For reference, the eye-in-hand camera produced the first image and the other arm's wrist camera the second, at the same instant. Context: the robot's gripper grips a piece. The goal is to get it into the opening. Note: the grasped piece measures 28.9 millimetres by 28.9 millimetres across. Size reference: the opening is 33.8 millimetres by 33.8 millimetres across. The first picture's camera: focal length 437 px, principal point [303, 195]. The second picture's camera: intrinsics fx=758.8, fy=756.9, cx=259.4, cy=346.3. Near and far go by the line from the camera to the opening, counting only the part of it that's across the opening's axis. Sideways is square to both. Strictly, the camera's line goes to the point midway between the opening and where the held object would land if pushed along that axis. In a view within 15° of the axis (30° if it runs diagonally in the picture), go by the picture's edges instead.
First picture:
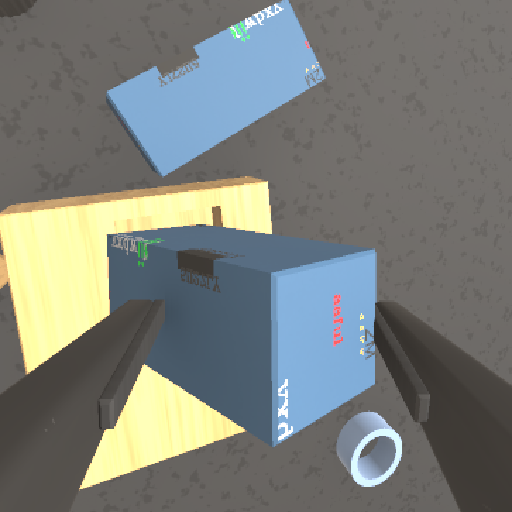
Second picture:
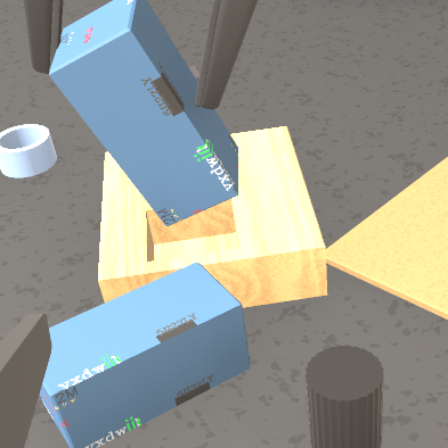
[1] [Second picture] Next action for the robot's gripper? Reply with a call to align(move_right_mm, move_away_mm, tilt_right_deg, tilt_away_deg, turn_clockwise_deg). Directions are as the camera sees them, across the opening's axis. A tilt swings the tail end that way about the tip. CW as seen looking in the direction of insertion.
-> align(-7.2, 1.7, 22, 1, -7)
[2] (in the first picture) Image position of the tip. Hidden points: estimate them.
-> [158, 278]
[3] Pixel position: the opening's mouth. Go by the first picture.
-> [175, 262]
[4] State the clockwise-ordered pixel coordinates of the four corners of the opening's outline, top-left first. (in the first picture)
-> [113, 220], [220, 205], [230, 299], [128, 322]
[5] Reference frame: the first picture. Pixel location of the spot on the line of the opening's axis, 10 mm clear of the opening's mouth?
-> [180, 270]
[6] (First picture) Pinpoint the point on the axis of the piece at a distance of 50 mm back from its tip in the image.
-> [275, 318]
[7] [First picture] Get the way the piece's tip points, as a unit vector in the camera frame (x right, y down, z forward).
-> [-0.72, -0.03, 0.69]
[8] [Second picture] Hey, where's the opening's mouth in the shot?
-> [191, 228]
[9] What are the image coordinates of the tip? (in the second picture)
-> [203, 187]
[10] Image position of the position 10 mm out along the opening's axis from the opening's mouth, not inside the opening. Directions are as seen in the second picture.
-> [186, 206]
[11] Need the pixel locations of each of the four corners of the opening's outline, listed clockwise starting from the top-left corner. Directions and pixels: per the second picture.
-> [146, 210], [231, 198], [240, 248], [147, 261]
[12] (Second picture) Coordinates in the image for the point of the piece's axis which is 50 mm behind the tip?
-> [123, 71]
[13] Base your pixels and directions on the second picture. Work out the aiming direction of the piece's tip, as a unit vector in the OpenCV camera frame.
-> [0.46, 0.59, 0.66]
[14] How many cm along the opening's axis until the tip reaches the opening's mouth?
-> 1.76 cm
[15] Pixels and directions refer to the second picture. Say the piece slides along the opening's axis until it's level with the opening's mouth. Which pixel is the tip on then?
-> [210, 228]
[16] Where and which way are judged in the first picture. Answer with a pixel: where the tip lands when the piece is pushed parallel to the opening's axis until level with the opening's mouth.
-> [152, 262]
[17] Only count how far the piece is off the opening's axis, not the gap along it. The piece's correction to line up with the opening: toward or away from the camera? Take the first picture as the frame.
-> Away
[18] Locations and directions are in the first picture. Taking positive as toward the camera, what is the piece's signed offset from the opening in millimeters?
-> +3.4 mm
